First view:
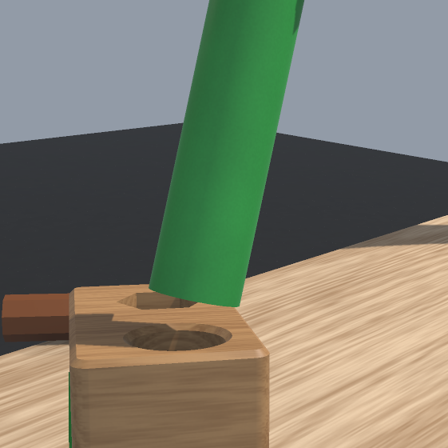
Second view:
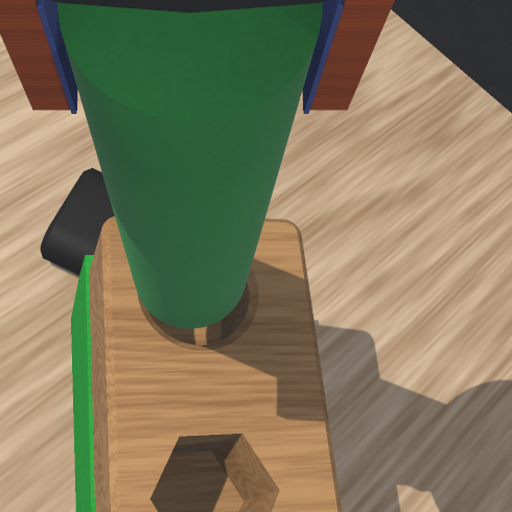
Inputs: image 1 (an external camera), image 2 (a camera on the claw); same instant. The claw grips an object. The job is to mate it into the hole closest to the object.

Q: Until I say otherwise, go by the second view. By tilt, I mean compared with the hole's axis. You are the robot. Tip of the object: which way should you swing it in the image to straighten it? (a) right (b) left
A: b
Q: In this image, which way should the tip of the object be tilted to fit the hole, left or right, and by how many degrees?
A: Left, 12.6 degrees
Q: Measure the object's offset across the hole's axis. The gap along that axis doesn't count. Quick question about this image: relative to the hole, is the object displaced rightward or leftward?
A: It's displaced leftward.
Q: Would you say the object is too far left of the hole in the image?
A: Yes
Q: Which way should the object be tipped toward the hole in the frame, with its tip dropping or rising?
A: dropping
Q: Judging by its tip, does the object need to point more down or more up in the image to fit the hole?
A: down
